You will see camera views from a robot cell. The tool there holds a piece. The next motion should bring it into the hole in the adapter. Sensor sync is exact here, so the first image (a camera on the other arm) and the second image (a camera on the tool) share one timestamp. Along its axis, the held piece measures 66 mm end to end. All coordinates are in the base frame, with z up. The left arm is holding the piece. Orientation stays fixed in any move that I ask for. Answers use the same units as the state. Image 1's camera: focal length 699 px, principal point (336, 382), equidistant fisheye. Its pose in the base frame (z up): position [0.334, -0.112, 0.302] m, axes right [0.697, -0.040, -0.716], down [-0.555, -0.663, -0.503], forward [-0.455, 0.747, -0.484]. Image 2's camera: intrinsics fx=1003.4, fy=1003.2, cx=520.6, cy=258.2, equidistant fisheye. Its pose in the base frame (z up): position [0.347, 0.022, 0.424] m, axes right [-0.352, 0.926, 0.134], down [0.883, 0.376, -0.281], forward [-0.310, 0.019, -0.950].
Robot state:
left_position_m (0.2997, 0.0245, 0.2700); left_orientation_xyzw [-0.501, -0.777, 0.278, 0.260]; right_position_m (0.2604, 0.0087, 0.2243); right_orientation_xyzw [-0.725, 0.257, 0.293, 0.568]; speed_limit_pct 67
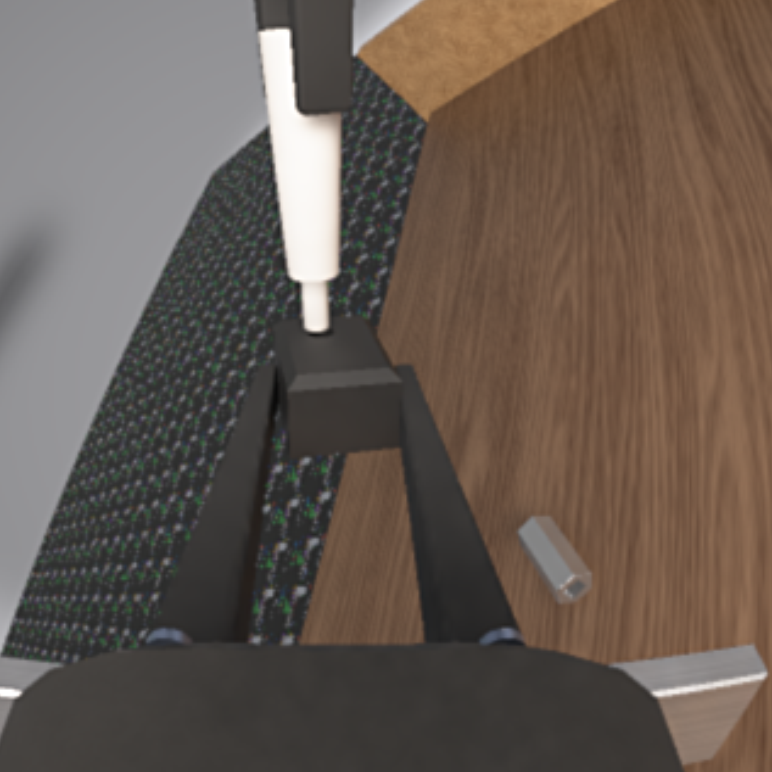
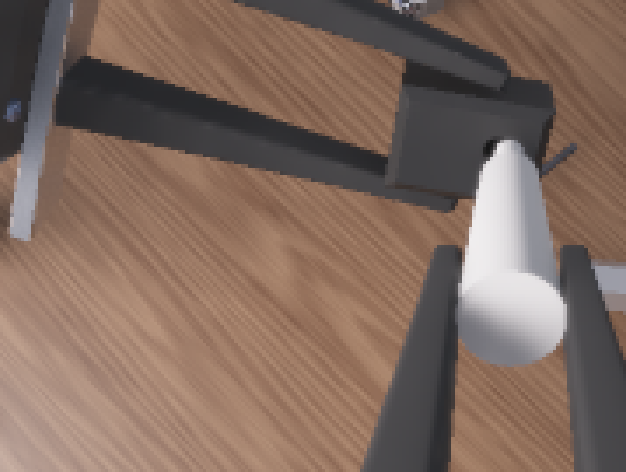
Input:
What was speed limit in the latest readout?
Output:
67%
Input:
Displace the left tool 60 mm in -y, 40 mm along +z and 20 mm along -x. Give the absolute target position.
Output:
(0.2797, -0.0355, 0.3100)
